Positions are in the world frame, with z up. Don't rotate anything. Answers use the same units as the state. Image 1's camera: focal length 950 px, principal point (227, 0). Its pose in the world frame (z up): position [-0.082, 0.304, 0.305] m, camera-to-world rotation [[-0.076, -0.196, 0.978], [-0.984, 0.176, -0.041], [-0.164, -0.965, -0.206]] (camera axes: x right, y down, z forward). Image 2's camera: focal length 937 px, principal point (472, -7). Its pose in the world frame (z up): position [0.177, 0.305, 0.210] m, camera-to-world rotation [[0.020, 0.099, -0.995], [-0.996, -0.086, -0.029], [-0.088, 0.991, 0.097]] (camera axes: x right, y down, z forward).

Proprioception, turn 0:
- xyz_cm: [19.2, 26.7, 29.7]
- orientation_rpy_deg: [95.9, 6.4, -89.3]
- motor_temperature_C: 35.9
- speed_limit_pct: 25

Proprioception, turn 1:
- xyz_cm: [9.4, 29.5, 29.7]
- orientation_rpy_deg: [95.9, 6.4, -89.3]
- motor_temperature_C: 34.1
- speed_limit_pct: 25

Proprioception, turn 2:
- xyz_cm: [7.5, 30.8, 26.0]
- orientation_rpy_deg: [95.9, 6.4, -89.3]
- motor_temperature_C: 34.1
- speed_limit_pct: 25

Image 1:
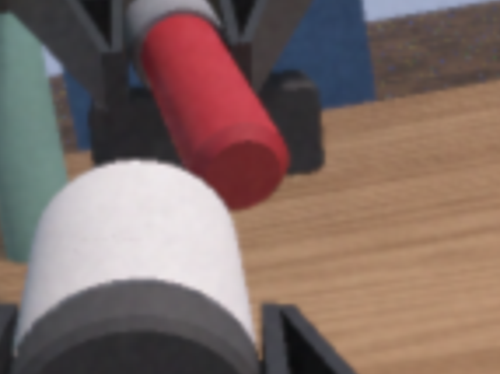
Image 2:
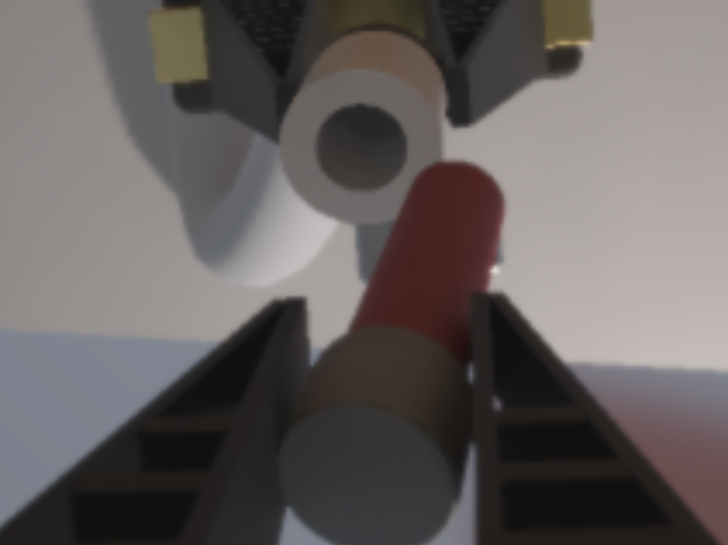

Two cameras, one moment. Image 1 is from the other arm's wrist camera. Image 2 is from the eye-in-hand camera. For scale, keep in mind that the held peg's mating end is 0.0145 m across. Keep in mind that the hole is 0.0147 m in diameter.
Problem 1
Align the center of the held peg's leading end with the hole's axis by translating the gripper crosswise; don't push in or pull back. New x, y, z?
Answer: [7.5, 32.4, 25.8]
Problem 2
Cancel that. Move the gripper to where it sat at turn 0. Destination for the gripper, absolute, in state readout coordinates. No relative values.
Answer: [19.2, 26.7, 29.7]
